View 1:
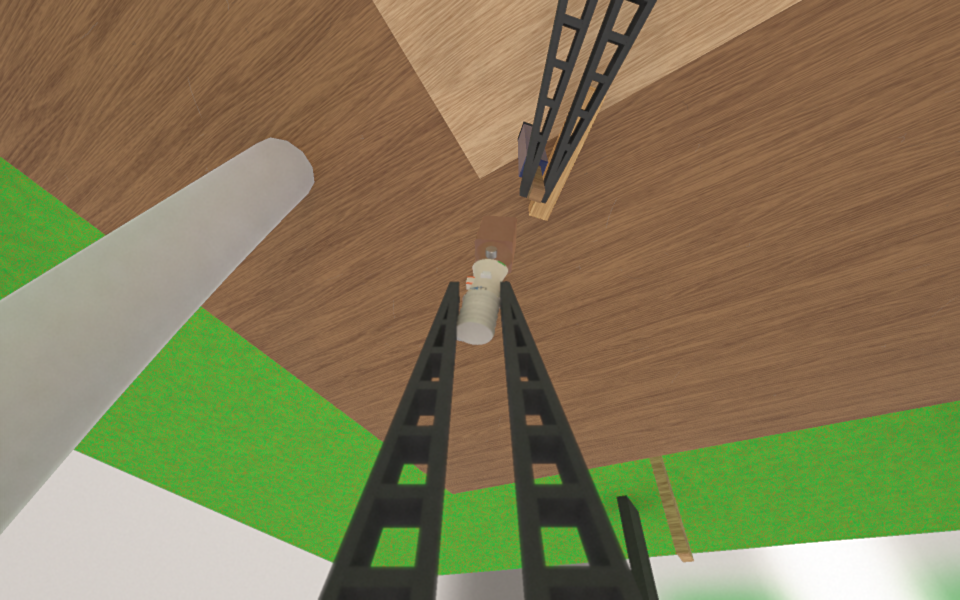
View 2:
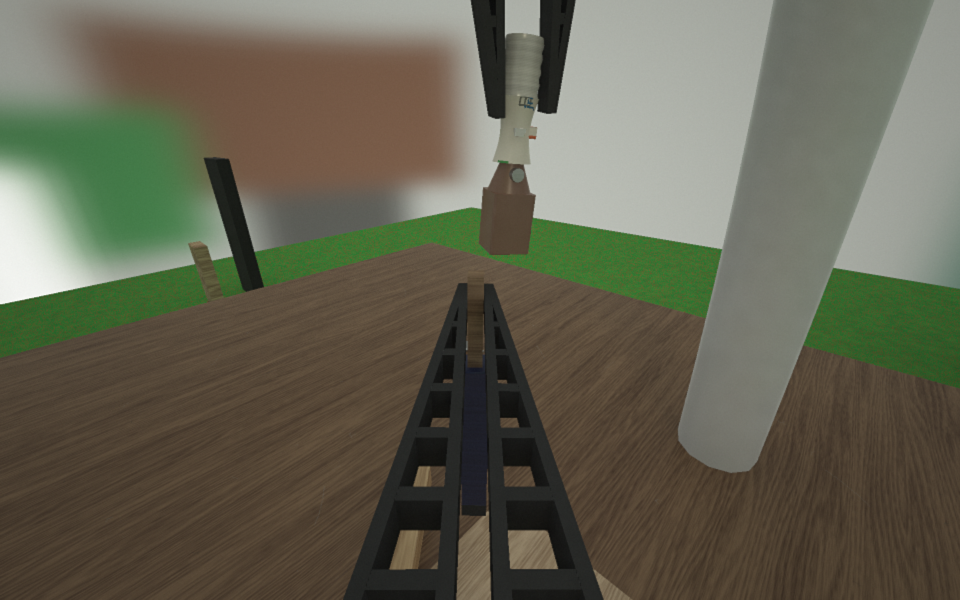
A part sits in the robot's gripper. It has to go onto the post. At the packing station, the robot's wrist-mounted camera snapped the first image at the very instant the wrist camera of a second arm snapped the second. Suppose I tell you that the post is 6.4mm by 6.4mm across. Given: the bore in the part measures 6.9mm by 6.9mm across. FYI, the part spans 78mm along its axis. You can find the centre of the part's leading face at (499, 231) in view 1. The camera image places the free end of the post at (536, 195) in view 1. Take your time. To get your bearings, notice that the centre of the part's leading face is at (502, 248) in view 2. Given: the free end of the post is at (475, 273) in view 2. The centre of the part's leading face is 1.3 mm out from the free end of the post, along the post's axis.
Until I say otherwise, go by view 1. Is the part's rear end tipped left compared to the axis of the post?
yes
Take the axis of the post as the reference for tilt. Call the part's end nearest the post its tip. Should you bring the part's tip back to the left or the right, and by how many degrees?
The left, 5.0°
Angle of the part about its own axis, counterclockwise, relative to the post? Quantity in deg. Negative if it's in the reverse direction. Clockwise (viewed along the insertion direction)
17.2
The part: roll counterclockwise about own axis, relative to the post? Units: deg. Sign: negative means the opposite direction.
17.2
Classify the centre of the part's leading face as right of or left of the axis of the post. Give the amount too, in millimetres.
18.9 mm left
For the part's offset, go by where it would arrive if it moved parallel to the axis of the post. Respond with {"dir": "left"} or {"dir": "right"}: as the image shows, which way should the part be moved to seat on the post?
{"dir": "right"}
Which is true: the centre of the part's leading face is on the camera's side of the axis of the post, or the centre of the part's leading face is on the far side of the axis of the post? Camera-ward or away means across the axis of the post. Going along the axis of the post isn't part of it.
far side
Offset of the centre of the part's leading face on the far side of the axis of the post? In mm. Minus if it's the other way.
18.3
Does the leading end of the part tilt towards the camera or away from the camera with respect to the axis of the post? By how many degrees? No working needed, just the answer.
3.1° towards
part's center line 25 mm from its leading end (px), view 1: (493, 256)
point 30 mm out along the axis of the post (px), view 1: (539, 219)
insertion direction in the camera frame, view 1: [0.08, -0.58, 0.81]
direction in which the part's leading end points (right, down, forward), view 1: [0.16, -0.62, 0.77]
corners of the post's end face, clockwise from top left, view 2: (468, 270), (484, 270), (484, 277), (467, 277)
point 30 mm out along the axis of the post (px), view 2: (476, 195)
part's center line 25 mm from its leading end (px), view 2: (508, 190)
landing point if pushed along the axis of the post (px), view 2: (502, 251)
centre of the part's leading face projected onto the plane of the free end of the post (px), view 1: (499, 230)
